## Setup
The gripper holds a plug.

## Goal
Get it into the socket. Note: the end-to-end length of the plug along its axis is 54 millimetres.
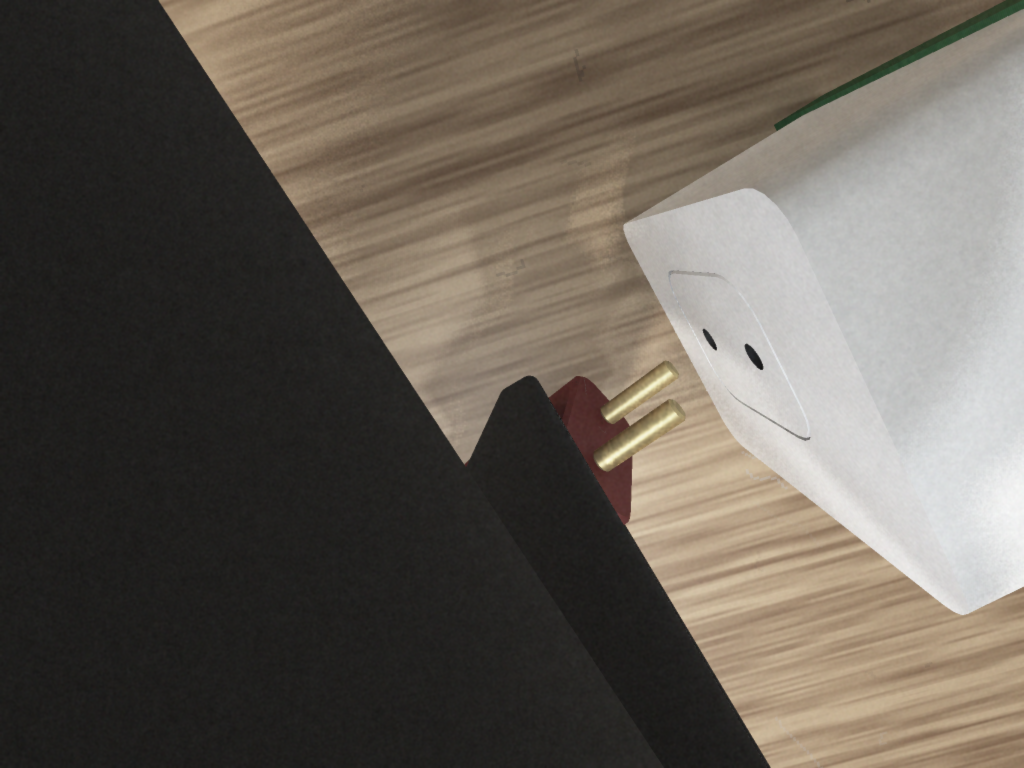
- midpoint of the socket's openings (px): (729, 347)
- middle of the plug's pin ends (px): (676, 386)
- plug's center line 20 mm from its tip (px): (592, 445)
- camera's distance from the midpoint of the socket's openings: 10.3 cm
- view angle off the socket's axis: 76°
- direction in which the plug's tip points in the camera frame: [0.70, -0.58, -0.41]
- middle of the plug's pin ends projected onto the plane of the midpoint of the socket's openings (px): (728, 356)
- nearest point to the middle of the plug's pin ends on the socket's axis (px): (675, 378)
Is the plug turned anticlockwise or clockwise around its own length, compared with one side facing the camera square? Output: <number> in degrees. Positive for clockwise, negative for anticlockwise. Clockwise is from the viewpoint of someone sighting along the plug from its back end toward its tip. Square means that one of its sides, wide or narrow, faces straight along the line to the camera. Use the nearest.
20
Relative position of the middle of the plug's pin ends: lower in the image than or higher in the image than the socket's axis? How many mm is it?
lower, 1 mm
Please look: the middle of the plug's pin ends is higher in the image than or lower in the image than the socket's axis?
lower
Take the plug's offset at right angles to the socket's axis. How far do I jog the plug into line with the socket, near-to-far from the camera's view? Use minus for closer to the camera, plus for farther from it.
-4 mm
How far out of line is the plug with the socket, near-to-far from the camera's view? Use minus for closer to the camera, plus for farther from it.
+4 mm
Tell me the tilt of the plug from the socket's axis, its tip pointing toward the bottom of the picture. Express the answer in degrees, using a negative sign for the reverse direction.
-6
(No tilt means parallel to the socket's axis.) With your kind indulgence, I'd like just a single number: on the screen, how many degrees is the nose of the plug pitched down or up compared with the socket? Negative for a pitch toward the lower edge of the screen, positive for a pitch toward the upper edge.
+6°
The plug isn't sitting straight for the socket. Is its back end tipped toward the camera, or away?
Away
